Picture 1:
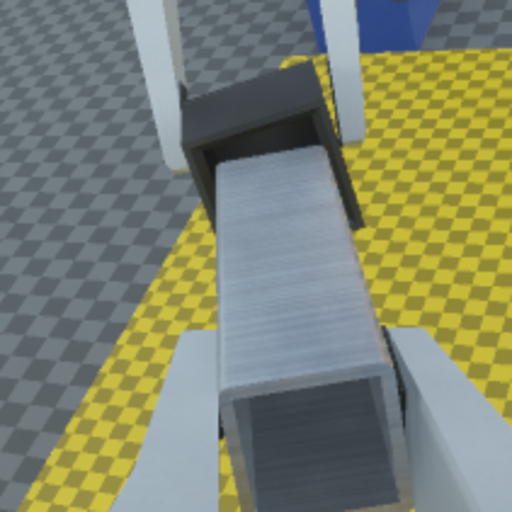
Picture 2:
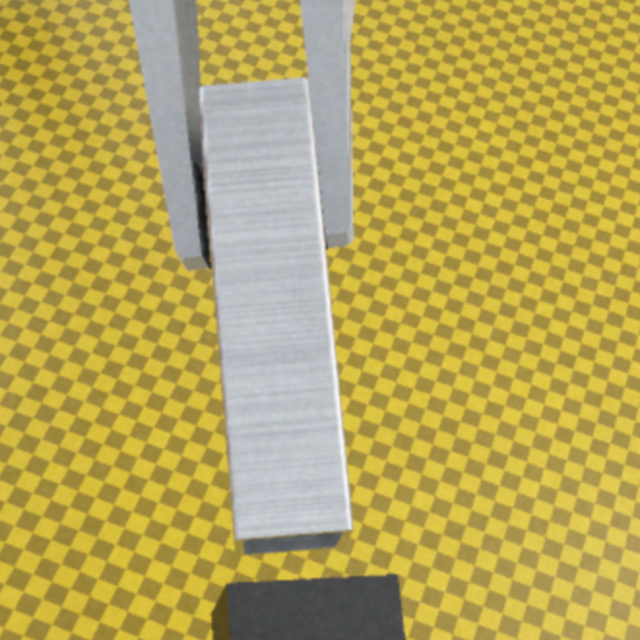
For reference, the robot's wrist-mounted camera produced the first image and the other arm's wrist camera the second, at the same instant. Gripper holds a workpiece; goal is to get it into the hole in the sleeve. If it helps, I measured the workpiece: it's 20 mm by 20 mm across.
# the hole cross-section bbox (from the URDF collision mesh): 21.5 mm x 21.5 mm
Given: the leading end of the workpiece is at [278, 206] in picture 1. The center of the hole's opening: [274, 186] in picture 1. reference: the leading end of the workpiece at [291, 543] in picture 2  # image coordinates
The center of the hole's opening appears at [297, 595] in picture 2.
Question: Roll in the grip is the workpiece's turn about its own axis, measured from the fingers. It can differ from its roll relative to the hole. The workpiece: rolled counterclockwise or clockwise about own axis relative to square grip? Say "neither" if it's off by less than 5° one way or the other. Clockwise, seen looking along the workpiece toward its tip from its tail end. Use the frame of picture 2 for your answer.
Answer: Counterclockwise
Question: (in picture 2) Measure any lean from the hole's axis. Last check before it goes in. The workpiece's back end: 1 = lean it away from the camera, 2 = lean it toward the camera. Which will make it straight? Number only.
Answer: 1
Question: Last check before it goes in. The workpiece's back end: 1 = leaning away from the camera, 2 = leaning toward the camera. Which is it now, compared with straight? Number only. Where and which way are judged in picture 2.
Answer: 2
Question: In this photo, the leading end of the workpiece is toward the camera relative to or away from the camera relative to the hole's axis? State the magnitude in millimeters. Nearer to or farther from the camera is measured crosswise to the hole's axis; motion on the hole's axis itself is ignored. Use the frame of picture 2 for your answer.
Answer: 0 mm
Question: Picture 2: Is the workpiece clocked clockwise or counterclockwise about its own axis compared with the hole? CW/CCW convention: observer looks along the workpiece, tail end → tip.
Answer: Clockwise
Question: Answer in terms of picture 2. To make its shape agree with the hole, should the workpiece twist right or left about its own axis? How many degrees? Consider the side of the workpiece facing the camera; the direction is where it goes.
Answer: Right, 8°
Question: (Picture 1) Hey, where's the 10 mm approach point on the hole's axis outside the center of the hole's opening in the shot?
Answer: [278, 209]
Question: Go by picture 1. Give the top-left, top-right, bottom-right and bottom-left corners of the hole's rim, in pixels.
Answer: [201, 154], [312, 118], [345, 218], [238, 251]
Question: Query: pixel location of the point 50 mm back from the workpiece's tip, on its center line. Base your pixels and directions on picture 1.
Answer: [298, 330]
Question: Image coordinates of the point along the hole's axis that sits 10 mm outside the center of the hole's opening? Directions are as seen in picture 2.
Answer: [292, 539]
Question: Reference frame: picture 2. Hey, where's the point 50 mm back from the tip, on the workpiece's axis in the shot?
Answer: [267, 273]
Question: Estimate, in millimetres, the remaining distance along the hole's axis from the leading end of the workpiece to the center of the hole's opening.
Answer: 9 mm
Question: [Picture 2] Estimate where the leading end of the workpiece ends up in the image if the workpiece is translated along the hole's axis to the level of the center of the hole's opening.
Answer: [296, 595]
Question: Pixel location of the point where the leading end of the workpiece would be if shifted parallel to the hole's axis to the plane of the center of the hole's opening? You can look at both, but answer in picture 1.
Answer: [275, 185]
